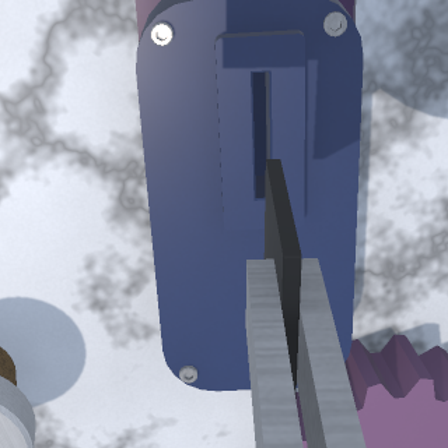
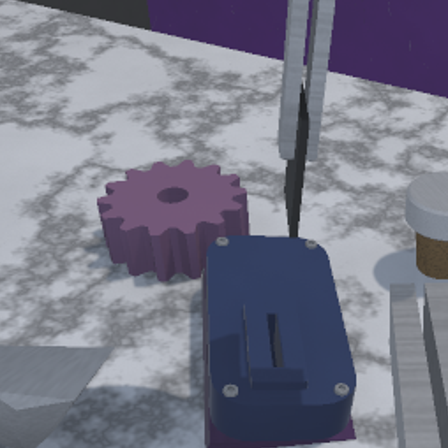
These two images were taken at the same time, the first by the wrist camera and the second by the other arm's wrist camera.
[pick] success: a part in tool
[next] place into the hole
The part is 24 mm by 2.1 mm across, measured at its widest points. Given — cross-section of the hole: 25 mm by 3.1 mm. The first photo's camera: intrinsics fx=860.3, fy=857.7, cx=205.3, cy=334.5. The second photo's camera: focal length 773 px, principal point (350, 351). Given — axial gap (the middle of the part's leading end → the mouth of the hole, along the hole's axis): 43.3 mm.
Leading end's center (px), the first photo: (271, 234)
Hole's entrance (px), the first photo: (262, 138)
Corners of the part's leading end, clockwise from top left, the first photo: (265, 158), (280, 158), (276, 304), (263, 304)
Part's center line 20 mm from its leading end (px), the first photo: (281, 299)
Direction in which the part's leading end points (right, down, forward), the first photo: [0.00, -0.52, 0.85]
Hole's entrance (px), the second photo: (274, 338)
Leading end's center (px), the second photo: (290, 213)
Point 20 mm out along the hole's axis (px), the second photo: (279, 285)
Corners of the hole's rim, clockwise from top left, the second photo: (266, 312), (276, 312), (283, 366), (273, 366)
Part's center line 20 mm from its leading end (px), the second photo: (297, 144)
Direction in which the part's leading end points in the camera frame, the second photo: [-0.13, 0.75, 0.65]
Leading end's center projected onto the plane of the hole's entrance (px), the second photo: (278, 337)
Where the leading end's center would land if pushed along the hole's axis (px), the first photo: (256, 141)

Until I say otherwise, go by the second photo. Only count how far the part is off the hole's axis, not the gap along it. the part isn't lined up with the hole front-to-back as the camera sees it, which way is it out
back, away from the camera

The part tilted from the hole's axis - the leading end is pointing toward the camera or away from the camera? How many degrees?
0 degrees

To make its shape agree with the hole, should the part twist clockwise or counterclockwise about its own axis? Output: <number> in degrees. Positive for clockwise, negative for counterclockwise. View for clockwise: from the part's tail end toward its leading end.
-2

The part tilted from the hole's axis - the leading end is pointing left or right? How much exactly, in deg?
0 degrees
